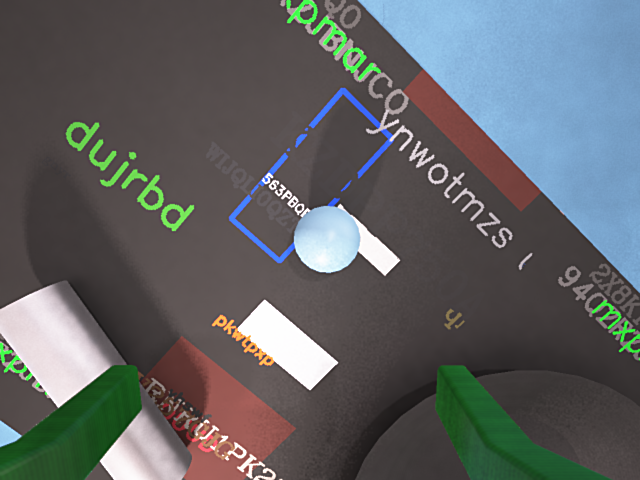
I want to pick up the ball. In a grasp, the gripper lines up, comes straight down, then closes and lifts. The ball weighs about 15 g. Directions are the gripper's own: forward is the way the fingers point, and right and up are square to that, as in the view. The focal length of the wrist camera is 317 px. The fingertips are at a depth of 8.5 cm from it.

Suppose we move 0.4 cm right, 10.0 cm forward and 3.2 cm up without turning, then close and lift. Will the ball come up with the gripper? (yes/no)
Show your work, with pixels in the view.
Open fingertips: (242, 223) and (384, 222)
Their height above the table: 1.1 cm
Way in: clear.
The fingers overlap it by 2.5 cm from their tips.
Width at the pads: 3.4 cm
Once gripped, the pads press on it about 10° from head-on.
Weight: about 15 g
Center of mass: (327, 239), 0.8 cm horizontally from the middle of where it's gripped
The pads can hold that.
Answer: yes
